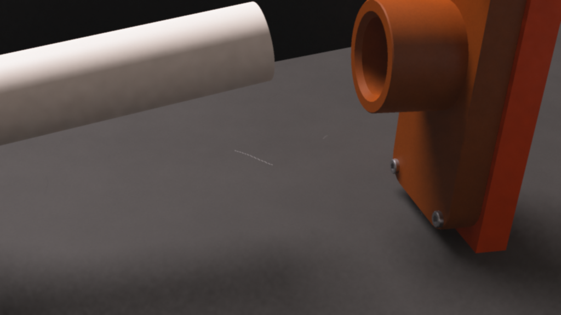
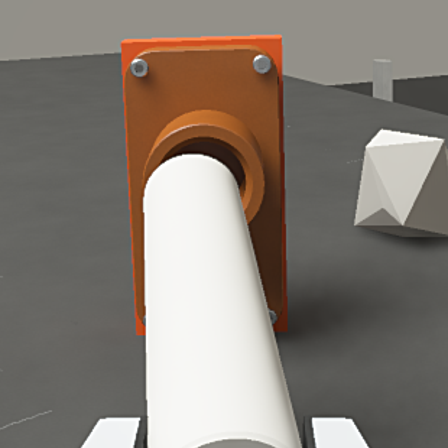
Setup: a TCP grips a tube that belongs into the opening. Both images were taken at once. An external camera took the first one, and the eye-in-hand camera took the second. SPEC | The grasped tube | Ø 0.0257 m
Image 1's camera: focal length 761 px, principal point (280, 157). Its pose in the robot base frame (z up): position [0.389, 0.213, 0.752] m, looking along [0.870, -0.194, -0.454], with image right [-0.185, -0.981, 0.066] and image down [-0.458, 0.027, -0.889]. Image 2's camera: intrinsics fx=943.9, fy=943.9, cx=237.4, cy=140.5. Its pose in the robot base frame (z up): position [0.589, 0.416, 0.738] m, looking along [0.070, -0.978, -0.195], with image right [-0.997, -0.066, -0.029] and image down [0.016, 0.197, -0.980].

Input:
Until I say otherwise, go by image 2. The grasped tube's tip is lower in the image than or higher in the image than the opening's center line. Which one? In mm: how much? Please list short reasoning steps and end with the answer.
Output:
Tip at (191, 198), opening at (203, 184)
Gap along the axis ≈ 37.6 mm
Pushed straight in, it lands at (197, 167)
Its miss has a component of 16.7 px toward the top of the picture
Scale that way ≈ 3.15 px/mm
Offset = 16.7 / 3.15 = 5.3 mm
Answer: higher, 5.3 mm

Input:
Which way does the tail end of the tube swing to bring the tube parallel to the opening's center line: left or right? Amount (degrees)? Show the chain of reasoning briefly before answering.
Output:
Tip at (191, 198)
50 mm back along its center line: (204, 292)
If it were straight, that would be at (180, 257)
The difference has a component of 22.8 px right
At about 4.56 px/mm, that's 22.8 / 4.56 = 5.0 mm
Its tail end leans asin(5.0 / 50) = 6° that way, so its tip points left
Answer: left, 6 deg

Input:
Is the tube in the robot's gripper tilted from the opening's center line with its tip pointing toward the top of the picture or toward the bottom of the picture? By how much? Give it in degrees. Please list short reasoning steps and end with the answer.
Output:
Tip at (191, 198)
50 mm back along its center line: (204, 292)
If it were straight, that would be at (180, 257)
The difference has a component of 36.8 px toward the bottom of the picture
At about 4.35 px/mm, that's 36.8 / 4.35 = 8.5 mm
Its tail end leans asin(8.5 / 50) = 10° that way, so its tip points toward the top of the picture
Answer: up, 10 deg
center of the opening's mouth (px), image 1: (370, 56)
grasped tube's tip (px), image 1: (260, 41)
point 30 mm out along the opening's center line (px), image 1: (283, 58)
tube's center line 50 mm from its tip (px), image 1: (106, 76)
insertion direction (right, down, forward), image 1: [0.97, -0.06, 0.25]
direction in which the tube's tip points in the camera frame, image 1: [0.94, -0.25, 0.25]
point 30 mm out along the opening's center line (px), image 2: (200, 210)
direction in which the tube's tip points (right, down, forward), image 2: [-0.10, -0.36, 0.93]
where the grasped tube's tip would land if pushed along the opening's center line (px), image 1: (370, 39)

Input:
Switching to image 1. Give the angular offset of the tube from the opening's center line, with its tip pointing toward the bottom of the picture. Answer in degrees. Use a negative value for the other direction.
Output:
-11

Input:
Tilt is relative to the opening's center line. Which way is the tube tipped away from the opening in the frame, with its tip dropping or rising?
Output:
rising

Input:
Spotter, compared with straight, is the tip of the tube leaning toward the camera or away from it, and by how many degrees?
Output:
Away from the camera, 2°
